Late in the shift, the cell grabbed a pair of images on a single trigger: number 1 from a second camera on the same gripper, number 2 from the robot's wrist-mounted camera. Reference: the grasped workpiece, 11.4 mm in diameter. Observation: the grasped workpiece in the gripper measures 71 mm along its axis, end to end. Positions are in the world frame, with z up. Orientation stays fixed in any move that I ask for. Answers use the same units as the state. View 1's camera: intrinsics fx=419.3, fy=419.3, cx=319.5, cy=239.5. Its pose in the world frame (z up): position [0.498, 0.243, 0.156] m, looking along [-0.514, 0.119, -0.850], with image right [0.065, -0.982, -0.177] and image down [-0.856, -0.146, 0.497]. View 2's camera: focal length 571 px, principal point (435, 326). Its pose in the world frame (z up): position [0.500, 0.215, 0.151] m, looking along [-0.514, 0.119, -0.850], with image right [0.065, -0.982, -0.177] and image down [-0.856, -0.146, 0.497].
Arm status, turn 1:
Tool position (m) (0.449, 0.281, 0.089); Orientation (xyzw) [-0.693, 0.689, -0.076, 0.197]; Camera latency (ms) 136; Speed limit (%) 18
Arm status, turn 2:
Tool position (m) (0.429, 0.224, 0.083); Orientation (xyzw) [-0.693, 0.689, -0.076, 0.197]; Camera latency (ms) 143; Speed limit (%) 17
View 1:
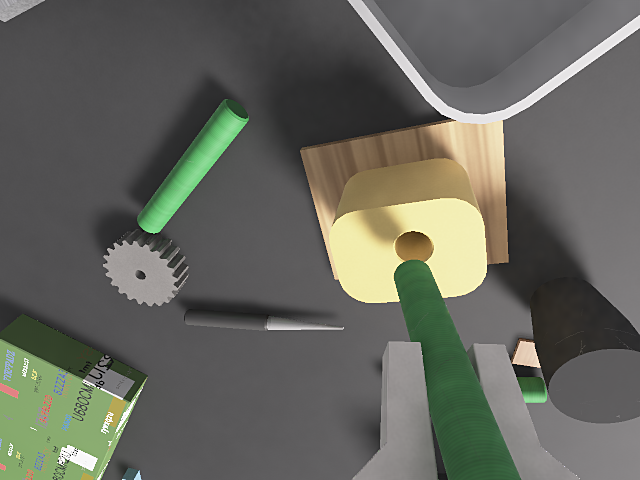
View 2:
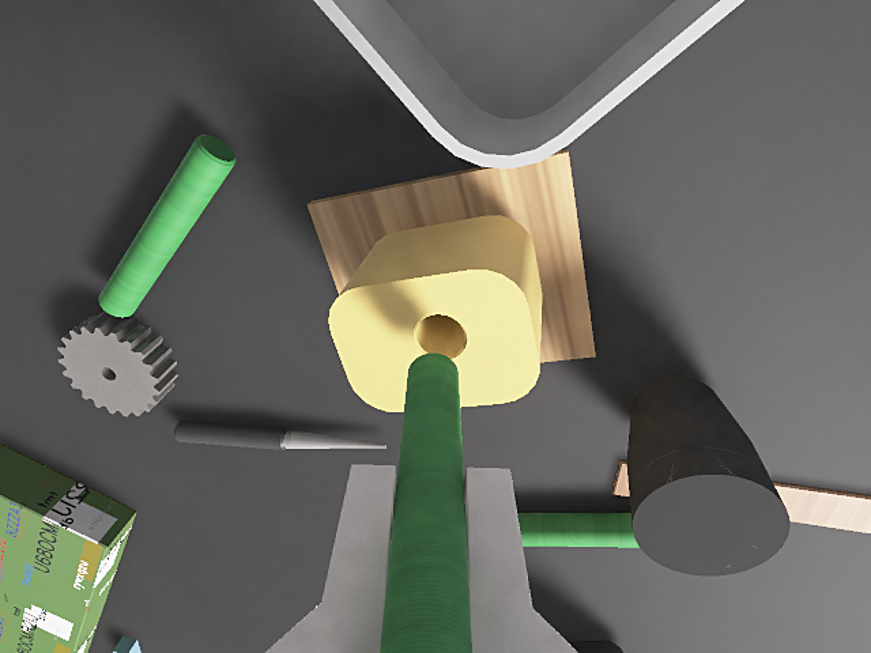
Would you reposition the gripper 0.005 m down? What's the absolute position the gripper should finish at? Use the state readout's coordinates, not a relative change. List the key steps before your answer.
Now at (0.429, 0.224, 0.083)
Move by (0.000, 0.000, -0.005)
x: 0.429 + 0.000 = 0.429
y: 0.224 + 0.000 = 0.224
z: 0.083 - 0.005 = 0.078
Answer: (0.429, 0.224, 0.078)

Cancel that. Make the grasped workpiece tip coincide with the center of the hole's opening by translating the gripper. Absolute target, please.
(0.433, 0.224, 0.074)

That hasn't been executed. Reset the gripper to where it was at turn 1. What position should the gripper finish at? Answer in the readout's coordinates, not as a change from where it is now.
(0.449, 0.281, 0.089)
